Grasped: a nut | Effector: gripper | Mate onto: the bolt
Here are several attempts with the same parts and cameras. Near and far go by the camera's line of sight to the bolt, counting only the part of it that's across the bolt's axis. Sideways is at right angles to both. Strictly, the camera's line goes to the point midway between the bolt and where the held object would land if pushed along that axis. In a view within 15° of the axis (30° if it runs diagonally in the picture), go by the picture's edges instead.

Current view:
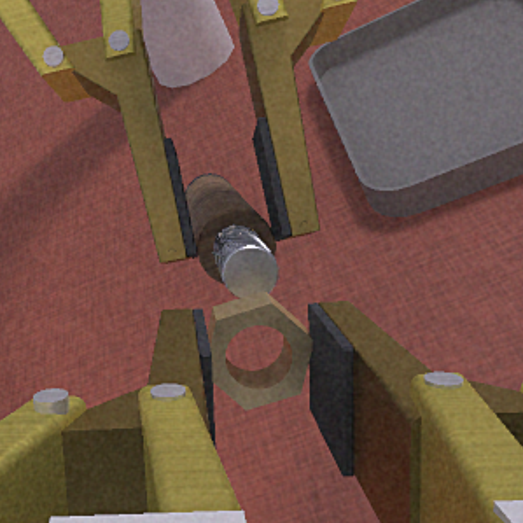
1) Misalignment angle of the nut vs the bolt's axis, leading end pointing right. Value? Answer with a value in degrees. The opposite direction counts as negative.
0
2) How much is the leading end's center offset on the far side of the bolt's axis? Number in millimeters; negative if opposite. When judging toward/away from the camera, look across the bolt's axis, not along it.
13.2
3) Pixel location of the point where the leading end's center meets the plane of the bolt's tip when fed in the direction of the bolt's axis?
(252, 340)

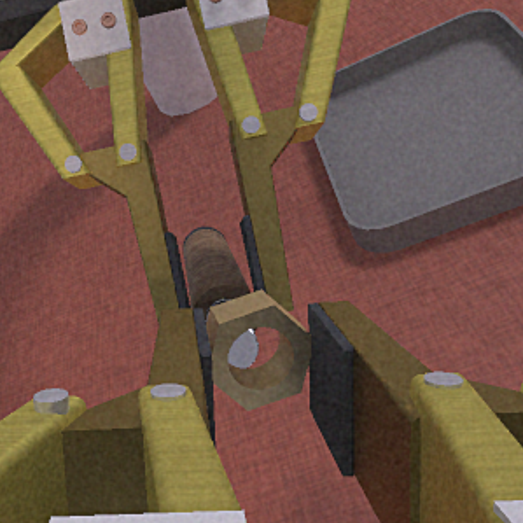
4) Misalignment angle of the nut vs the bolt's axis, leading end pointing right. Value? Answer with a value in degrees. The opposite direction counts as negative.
-5
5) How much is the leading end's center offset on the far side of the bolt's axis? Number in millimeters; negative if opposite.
-11.4
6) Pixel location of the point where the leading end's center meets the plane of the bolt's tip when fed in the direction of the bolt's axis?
(235, 303)

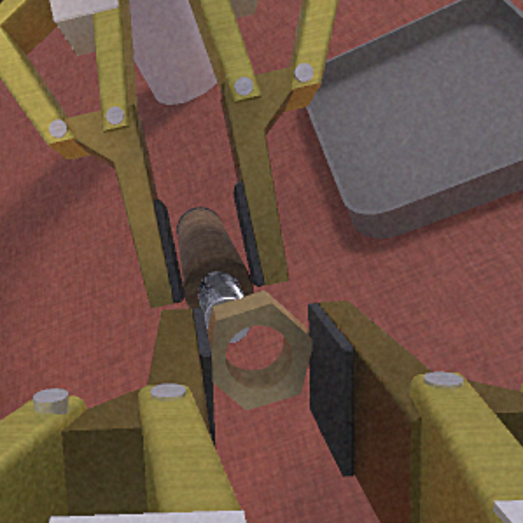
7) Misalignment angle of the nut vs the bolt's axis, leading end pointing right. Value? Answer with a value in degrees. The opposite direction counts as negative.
0
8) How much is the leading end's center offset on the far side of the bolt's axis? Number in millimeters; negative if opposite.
-1.0
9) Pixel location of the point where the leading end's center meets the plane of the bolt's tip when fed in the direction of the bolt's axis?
(241, 312)

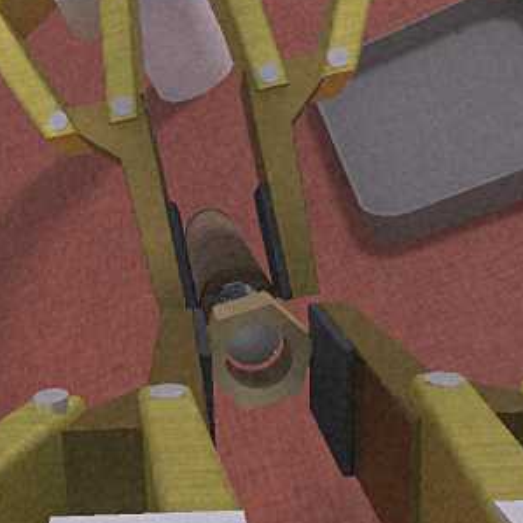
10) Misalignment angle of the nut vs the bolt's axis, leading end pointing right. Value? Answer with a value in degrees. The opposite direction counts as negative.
0
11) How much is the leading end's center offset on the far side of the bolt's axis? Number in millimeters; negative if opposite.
0.0
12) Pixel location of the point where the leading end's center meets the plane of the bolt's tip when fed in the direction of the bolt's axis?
(252, 340)

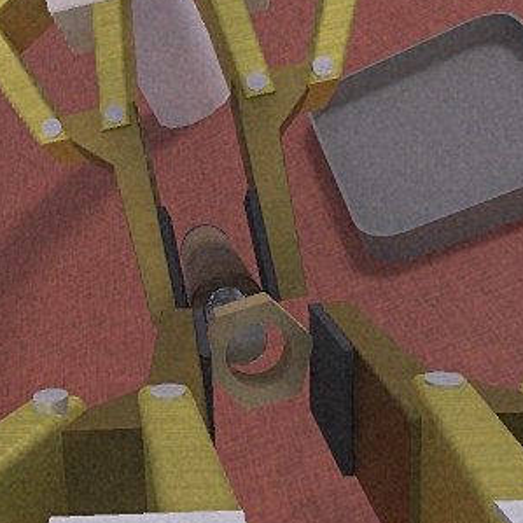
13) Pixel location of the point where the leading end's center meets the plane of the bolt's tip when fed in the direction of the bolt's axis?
(251, 339)

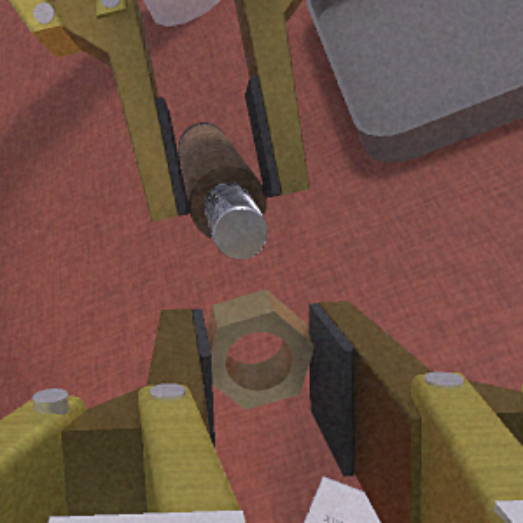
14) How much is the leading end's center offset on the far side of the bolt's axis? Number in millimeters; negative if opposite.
19.7
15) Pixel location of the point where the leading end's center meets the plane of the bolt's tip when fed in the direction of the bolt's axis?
(248, 324)

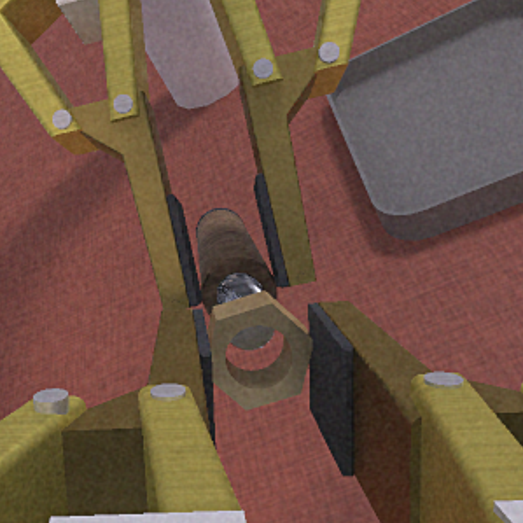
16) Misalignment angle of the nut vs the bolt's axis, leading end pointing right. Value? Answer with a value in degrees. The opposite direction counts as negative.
-2
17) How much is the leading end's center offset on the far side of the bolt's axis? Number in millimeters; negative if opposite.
1.5
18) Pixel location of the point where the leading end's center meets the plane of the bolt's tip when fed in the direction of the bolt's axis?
(249, 332)

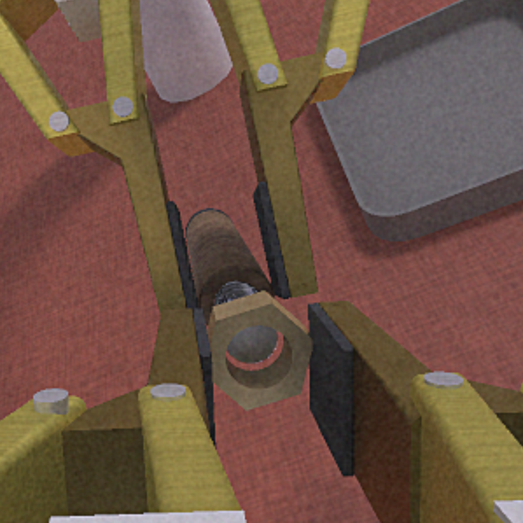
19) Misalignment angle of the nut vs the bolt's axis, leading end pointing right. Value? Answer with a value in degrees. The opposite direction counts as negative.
0
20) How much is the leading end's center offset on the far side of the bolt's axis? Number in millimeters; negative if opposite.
-0.1
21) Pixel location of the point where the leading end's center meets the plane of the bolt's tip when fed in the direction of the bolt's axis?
(251, 337)
